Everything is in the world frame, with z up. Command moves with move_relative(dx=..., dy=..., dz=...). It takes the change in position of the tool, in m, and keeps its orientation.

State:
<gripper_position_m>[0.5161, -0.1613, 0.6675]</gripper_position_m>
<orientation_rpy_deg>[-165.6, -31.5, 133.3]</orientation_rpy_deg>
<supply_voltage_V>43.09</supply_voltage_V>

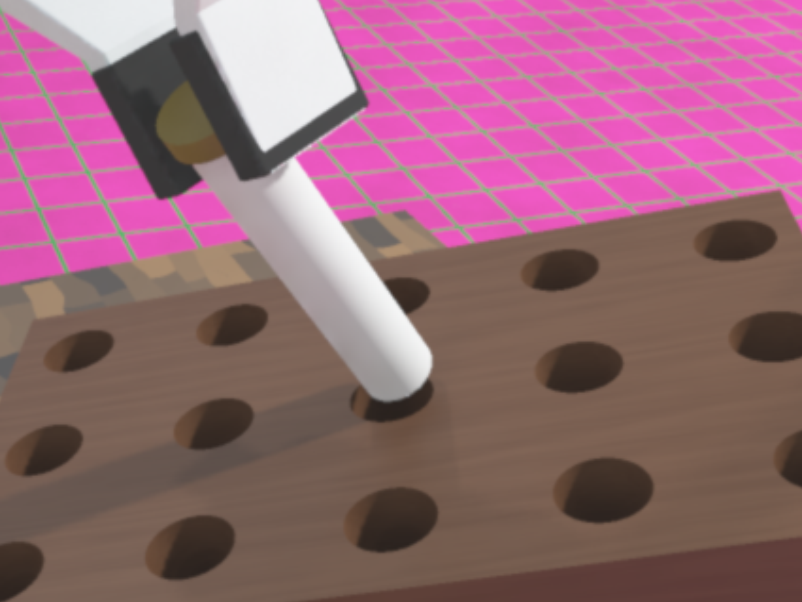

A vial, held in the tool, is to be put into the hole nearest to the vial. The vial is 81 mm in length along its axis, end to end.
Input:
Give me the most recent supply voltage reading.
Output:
43.09 V
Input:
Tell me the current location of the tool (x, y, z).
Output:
[0.5161, -0.1613, 0.6675]
